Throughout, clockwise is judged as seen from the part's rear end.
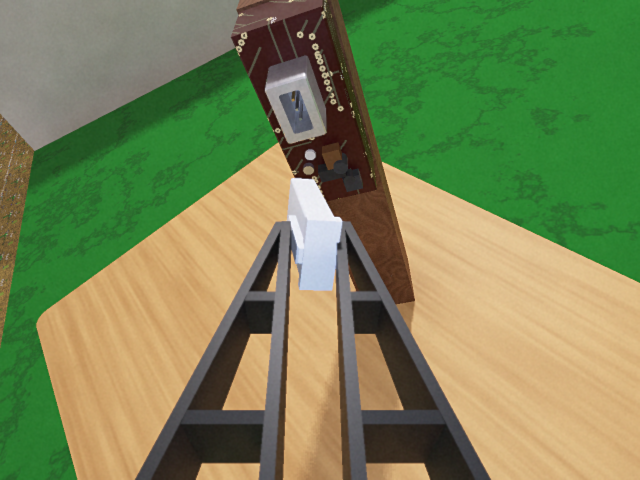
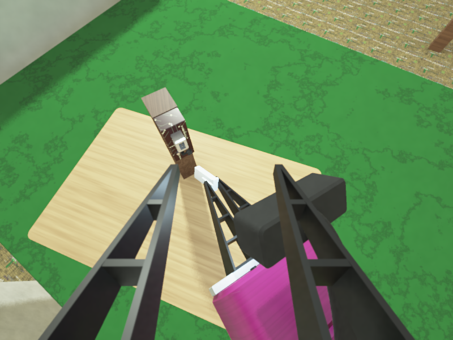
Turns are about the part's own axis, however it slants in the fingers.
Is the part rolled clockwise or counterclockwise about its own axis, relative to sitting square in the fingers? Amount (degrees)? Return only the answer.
clockwise, 7 deg
